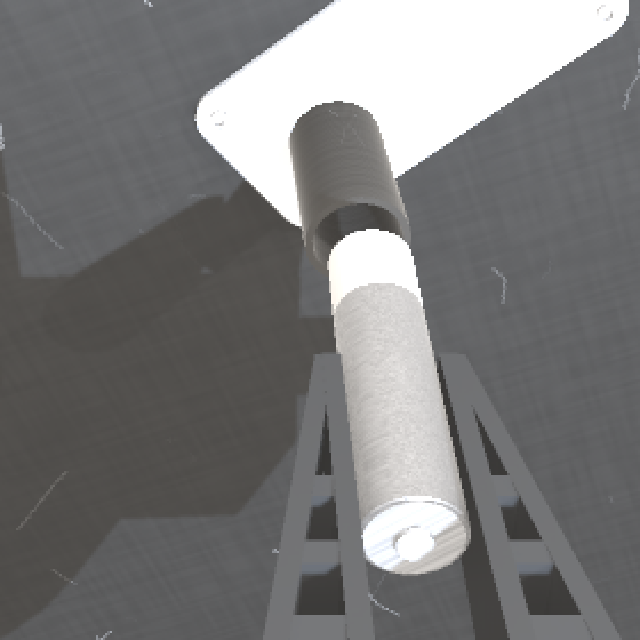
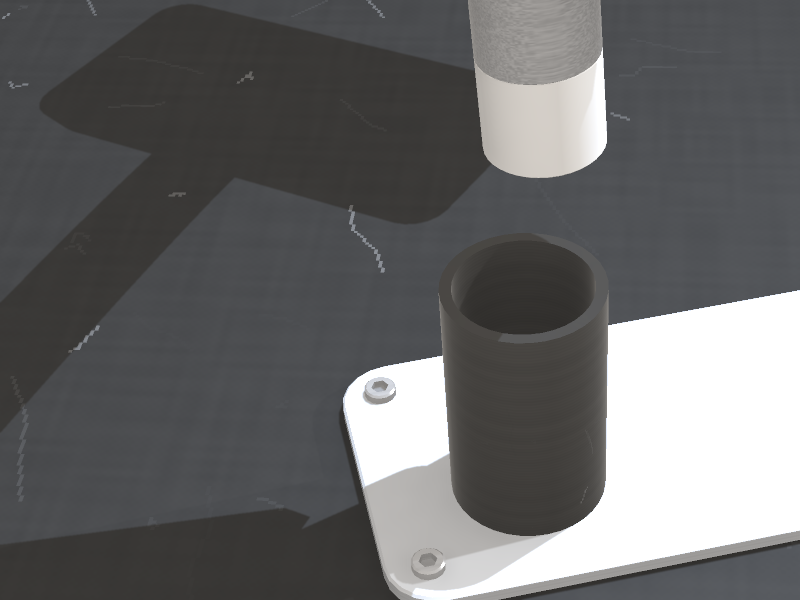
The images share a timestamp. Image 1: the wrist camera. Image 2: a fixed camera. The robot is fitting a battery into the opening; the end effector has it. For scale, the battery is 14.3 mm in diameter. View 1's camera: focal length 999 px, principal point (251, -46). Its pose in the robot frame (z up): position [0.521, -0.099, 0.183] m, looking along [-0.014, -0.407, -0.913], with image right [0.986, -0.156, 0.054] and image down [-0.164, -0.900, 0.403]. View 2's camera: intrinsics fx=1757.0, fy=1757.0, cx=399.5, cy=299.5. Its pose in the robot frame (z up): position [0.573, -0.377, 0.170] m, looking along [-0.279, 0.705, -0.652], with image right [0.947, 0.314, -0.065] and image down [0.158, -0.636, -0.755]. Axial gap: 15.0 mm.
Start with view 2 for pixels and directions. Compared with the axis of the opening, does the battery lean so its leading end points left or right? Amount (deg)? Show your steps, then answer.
Leading end at (544, 144)
10 mm back along its center line: (539, 70)
If it were straight, that would be at (543, 71)
The difference has a component of 4.4 px left
At about 8.99 px/mm, that's 4.4 / 8.99 = 0.5 mm
Its rear end leans asin(0.5 / 10) = 3° that way, so its leading end points right
Final answer: 3 degrees right
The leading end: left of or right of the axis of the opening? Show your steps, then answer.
Leading end at (544, 144), opening at (523, 286)
Gap along the axis ≈ 15.0 mm
Pushed straight in, it lands at (546, 245)
Its miss has a component of 23.9 px right
Scale that way ≈ 8.41 px/mm
Offset = 23.9 / 8.41 = 2.8 mm
Final answer: Right
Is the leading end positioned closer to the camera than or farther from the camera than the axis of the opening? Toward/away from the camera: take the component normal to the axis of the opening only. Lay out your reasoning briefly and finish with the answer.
View 2: leading end at (544, 144), opening at (523, 286)
View 1: leading end at (370, 262), opening at (358, 240)
Let g be the gap along the axis, d the offset away from view 2's camera, and s the offset to the right in view 2
s ≈ 2.8 mm
In view 2 it looks 16.3 mm out along the axis: 0.76 g + 0.65 d - 0.01 s = 16.3
In view 1 it looks 3.8 mm out along the axis: 0.65 g - 0.74 d - 0.16 s = 3.8
Solving: g = 15.1 mm, d = 7.5 mm
Final answer: Farther
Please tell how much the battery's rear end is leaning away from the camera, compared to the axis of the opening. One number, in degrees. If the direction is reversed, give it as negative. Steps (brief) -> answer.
If it were straight, the battery would be seen about 54° from end-on
It's seen about 55° from end-on
Its rear end leans 55 - 54 = 1° farther from the camera, so its leading end points closer to the camera
Final answer: 1
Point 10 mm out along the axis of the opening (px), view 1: (366, 278)
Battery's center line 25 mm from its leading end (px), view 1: (388, 379)
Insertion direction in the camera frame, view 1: [-0.05, -0.40, 0.91]
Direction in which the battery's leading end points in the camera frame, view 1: [0.00, -0.41, 0.91]
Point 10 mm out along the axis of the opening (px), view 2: (521, 219)
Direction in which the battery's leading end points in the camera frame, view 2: [0.11, 0.77, 0.63]
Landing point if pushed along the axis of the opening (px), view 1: (356, 205)
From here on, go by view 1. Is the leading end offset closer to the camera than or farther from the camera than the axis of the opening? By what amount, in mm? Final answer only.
8.0 mm closer
